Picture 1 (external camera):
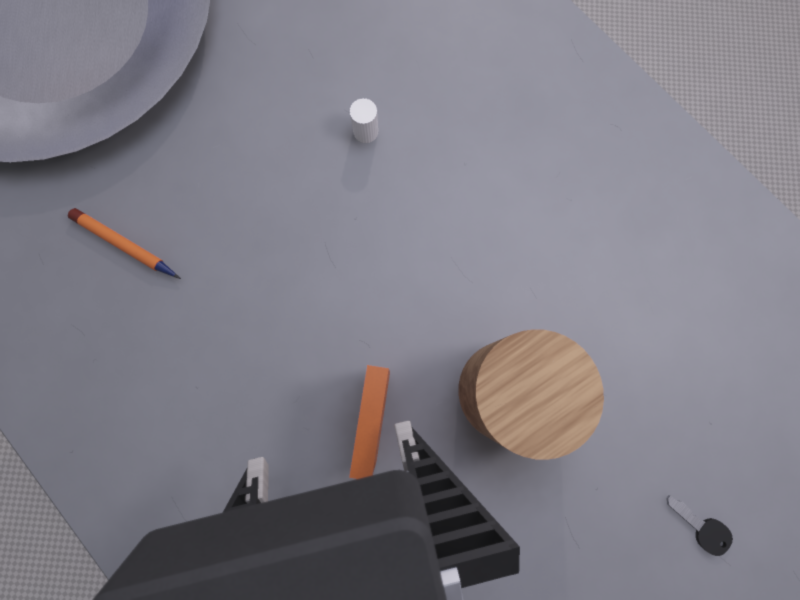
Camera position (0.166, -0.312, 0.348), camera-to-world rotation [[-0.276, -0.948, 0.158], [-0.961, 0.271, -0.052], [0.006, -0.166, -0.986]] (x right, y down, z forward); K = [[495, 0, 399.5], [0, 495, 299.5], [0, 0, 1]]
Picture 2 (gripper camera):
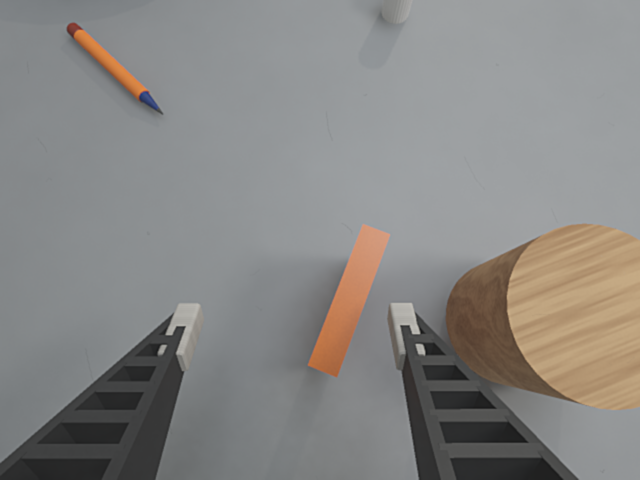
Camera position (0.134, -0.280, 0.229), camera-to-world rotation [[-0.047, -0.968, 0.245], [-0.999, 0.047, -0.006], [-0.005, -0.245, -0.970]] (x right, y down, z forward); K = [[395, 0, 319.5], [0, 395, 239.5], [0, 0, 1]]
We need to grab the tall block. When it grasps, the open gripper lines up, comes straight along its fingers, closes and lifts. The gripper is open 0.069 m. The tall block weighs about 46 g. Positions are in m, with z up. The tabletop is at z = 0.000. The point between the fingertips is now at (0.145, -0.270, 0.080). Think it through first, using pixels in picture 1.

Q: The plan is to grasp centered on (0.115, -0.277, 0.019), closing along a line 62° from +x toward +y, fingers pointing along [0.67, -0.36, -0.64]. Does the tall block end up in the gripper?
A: Open fingertips: (312, 464) and (418, 488)
Their height above the table: 0.019 m
Way in: clear.
Between the pads: nothing. They close 0.007 m short of it.
Answer: No
